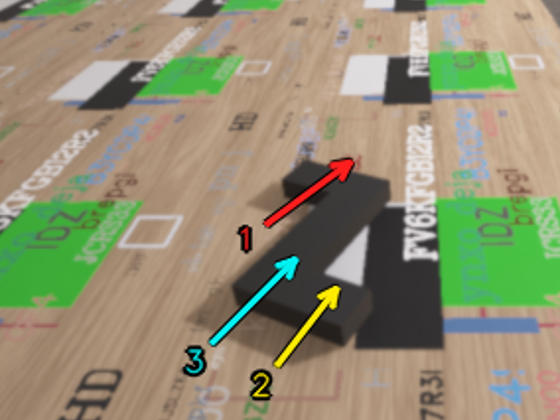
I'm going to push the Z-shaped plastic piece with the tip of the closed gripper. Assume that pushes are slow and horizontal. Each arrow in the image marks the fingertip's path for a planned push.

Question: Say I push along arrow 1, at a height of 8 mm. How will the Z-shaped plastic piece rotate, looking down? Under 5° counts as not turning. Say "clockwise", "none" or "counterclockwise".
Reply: clockwise
